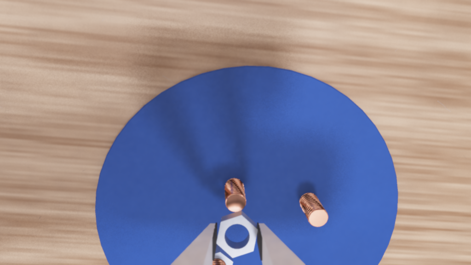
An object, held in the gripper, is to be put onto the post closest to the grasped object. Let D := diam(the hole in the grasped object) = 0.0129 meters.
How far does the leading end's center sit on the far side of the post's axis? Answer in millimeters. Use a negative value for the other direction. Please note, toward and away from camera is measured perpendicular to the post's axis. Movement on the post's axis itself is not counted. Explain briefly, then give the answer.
Leading end at x=237, y=230, post at x=235, y=203
Gap along the axis ≈ 9.1 mm
Pushed straight on, it lands at x=236, y=221
Its miss has a component of 18.0 px away from the camera
Scale that way ≈ 1.58 px/mm
Offset = 18.0 / 1.58 = 11.4 mm
=> 11.4
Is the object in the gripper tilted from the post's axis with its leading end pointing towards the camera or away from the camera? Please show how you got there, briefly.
If it were straight, the object would be seen about 33° from end-on
It's seen about 17° from end-on
Its back end leans 33 - 17 = 16° towards the camera, so its leading end points away from the camera
=> Away
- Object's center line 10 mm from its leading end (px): x=237, y=236
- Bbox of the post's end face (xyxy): [225, 193, 246, 212]
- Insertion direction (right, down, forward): [-0.05, -0.27, 0.96]
